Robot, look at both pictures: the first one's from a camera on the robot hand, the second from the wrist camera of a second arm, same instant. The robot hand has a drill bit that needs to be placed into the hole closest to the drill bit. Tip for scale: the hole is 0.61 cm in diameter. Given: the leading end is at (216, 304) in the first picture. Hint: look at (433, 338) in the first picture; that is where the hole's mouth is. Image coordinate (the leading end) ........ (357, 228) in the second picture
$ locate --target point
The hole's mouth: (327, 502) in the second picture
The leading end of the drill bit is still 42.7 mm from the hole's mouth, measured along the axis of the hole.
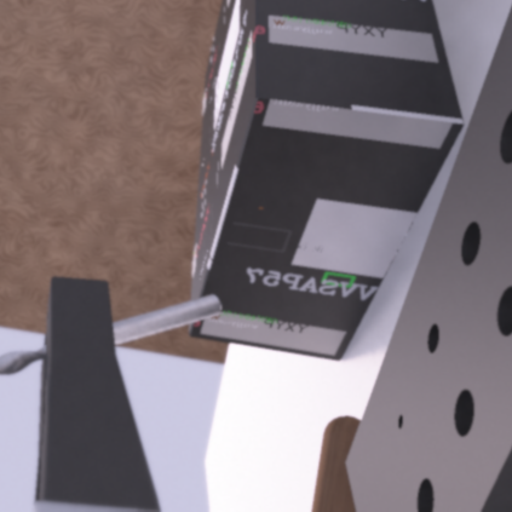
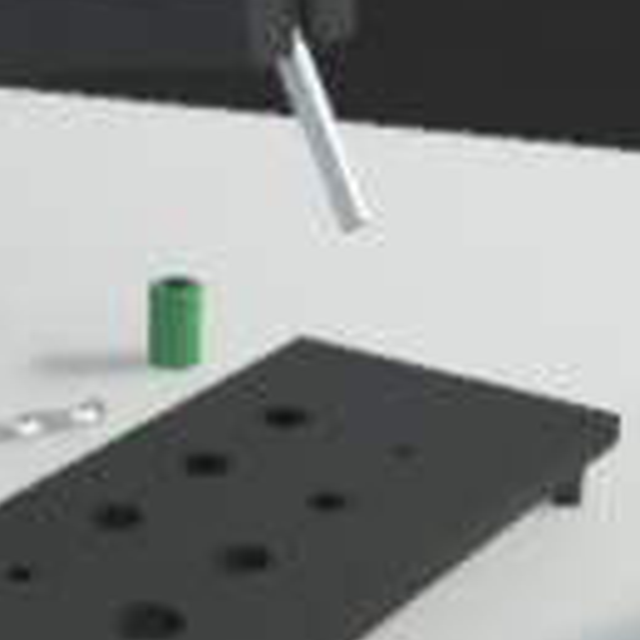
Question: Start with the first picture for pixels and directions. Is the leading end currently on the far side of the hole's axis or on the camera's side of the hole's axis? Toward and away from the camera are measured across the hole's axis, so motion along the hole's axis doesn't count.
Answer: Far side
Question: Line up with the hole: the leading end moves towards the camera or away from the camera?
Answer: Towards
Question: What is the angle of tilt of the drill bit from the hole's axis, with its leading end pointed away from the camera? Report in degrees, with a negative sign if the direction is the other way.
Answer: 24
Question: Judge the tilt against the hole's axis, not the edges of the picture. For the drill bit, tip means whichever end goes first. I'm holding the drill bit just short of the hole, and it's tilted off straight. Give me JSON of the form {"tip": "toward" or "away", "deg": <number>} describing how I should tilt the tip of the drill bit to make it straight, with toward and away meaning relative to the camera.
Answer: {"tip": "toward", "deg": 24}
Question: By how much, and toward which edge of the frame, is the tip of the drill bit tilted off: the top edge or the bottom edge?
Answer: 22° toward the top edge
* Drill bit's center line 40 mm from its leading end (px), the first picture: (41, 354)
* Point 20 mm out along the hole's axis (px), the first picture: (331, 322)
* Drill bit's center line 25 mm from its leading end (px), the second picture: (293, 62)
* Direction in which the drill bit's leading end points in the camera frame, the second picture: [0.35, 0.94, -0.05]
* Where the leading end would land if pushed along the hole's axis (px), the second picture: (346, 502)
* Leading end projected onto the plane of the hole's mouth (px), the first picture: (428, 337)
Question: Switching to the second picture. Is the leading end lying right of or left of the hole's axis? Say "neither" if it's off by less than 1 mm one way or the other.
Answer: Right
